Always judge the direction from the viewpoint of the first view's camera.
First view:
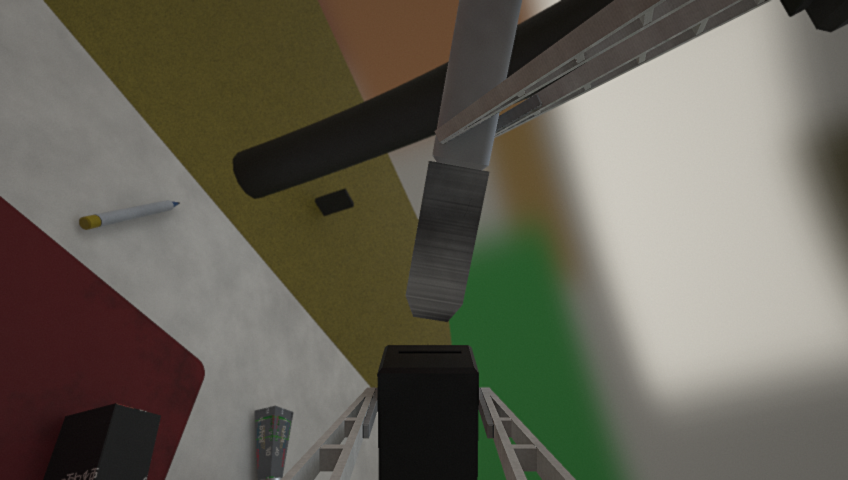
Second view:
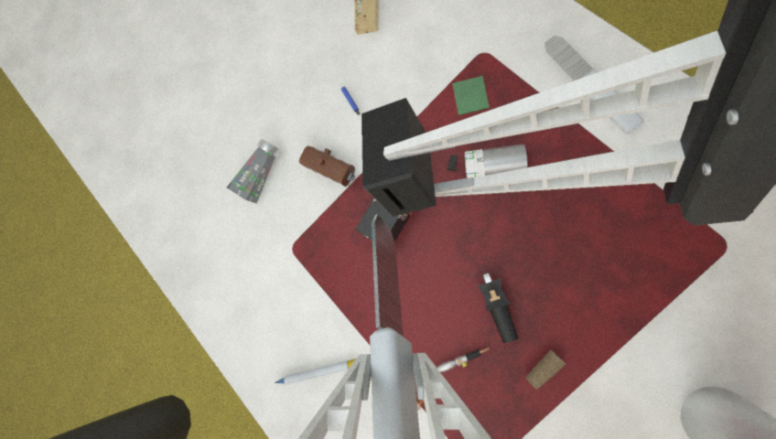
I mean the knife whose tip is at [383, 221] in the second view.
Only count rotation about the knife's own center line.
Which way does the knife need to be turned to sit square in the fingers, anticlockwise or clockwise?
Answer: clockwise
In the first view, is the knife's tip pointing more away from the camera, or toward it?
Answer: away
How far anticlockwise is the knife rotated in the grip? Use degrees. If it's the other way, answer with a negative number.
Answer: 26
